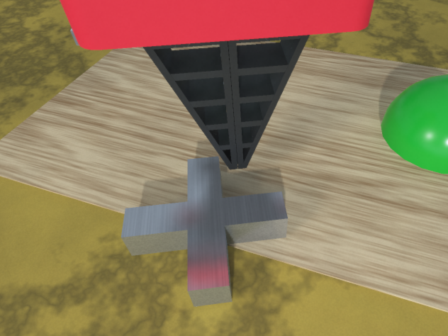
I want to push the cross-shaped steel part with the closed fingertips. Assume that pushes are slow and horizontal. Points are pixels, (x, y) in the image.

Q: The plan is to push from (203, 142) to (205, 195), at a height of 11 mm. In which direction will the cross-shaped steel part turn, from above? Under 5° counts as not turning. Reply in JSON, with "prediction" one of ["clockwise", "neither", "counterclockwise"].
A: {"prediction": "neither"}
